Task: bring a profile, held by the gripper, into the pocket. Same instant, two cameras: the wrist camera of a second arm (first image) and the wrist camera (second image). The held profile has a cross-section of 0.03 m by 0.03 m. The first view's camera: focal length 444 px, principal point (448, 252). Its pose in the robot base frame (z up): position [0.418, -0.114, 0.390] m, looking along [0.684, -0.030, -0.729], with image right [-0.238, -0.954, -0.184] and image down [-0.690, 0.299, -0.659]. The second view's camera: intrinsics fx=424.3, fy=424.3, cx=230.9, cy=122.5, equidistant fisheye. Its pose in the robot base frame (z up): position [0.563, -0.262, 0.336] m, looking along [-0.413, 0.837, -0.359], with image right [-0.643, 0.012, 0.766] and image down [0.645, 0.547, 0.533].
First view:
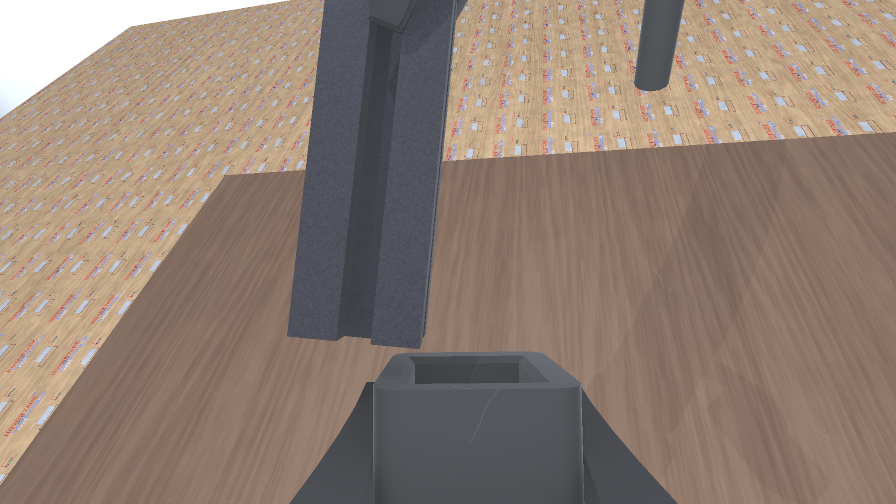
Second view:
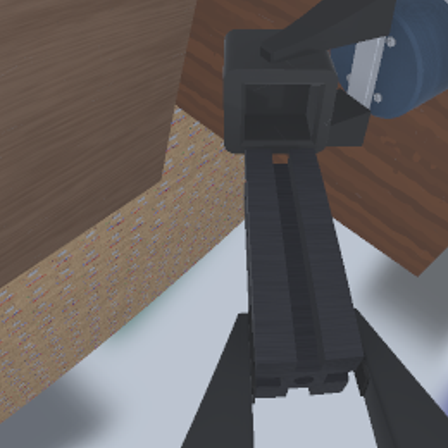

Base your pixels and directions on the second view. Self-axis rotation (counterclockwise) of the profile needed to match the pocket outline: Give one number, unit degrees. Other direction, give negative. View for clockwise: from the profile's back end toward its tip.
0
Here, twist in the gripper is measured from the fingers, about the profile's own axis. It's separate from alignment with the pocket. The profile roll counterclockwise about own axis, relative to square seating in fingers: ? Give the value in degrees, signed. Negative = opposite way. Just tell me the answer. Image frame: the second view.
0
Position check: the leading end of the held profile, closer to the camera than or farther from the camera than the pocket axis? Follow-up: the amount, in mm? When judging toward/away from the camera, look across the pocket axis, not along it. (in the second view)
farther, 26.4 mm
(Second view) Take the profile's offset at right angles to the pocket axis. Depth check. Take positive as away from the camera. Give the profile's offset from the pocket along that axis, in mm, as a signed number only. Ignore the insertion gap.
+26.4
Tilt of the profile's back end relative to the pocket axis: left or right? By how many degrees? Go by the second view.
right, 1°
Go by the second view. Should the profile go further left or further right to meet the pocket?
right
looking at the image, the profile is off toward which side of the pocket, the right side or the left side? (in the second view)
the left side
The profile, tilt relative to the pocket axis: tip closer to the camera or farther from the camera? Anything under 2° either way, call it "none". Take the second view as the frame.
farther
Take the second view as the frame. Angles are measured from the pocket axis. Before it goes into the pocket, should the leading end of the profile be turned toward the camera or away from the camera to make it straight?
toward
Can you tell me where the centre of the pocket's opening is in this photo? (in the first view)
(469, 367)
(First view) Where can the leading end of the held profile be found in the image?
(365, 333)
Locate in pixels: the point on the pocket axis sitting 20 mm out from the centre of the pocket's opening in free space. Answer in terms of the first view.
(468, 289)
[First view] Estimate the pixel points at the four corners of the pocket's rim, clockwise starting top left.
(414, 357), (518, 356), (540, 380), (404, 382)
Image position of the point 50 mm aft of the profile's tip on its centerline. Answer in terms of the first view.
(385, 144)
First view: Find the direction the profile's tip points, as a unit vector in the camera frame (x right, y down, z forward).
[-0.09, 0.99, -0.05]
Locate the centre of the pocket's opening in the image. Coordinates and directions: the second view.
(281, 116)
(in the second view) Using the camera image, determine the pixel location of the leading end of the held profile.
(277, 175)
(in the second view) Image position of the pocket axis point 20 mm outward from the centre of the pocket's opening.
(285, 149)
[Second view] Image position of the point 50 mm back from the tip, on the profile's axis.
(290, 264)
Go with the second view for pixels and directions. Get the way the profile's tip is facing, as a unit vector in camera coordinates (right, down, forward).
[-0.01, -0.56, 0.83]
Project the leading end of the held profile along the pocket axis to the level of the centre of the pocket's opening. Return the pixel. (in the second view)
(276, 161)
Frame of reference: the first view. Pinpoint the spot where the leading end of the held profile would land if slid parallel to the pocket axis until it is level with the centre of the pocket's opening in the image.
(365, 368)
